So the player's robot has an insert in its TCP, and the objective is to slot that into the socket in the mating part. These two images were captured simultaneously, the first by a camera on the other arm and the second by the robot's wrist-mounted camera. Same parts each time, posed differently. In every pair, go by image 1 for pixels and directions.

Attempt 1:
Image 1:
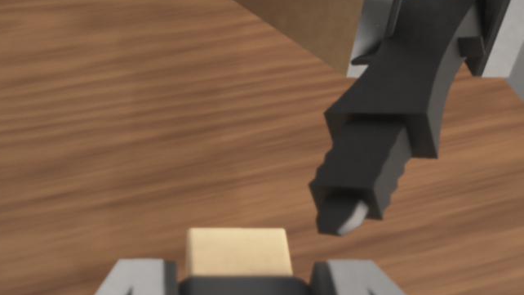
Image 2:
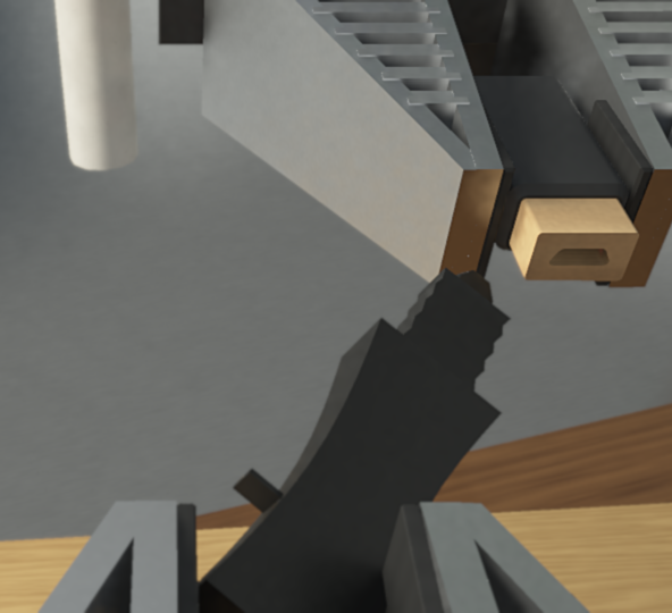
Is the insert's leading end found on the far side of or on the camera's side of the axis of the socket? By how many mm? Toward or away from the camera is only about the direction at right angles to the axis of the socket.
far side, 3.6 mm

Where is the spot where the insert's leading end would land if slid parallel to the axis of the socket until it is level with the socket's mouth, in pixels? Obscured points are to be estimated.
x=333, y=251

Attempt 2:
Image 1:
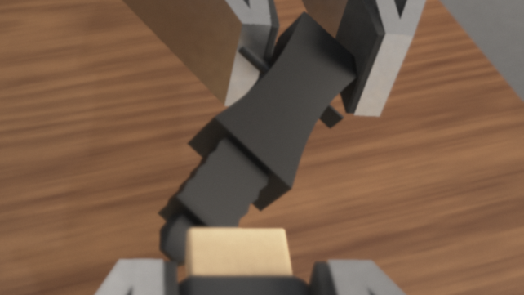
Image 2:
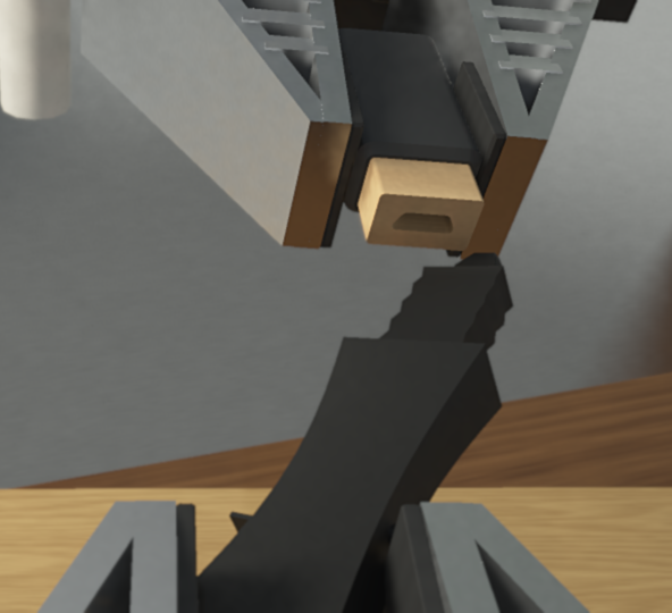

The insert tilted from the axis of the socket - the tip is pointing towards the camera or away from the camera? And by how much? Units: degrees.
towards, 8°

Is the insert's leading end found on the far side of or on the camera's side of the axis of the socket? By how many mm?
far side, 2.6 mm

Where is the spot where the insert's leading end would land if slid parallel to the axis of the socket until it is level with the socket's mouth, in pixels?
x=169, y=262
